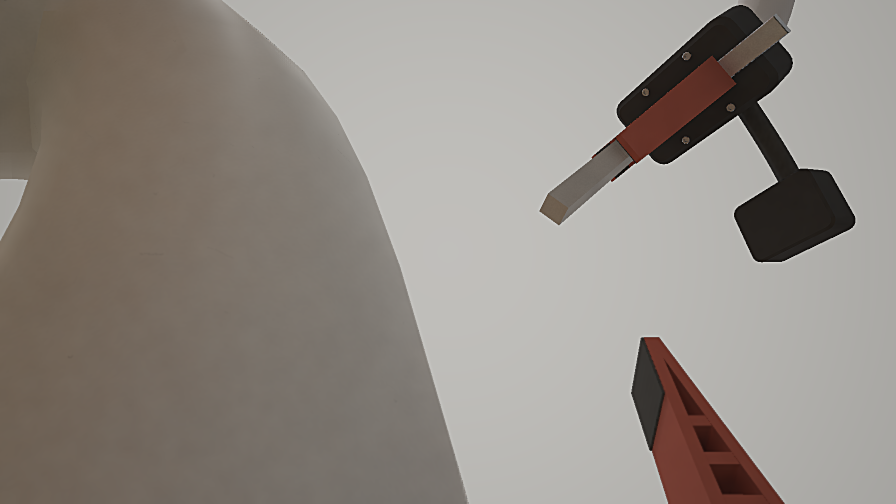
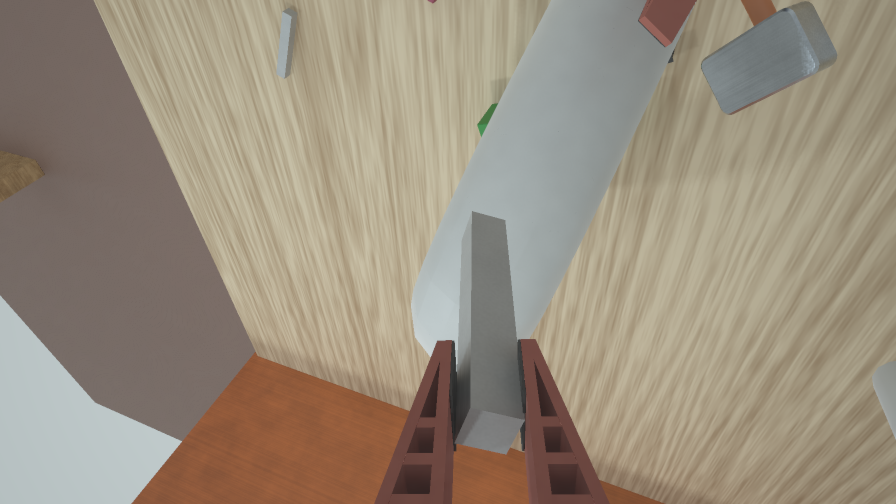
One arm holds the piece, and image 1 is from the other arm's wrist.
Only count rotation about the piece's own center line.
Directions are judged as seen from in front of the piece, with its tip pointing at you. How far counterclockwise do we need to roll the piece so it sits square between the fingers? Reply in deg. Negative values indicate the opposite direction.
-19.1
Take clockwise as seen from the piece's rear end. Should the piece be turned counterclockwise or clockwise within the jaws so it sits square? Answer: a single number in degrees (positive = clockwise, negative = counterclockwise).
-19.1
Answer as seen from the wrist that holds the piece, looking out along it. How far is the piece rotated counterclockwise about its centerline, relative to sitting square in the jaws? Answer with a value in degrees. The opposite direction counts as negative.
-19.1
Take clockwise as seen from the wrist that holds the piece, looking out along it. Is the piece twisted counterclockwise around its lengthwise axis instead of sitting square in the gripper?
no
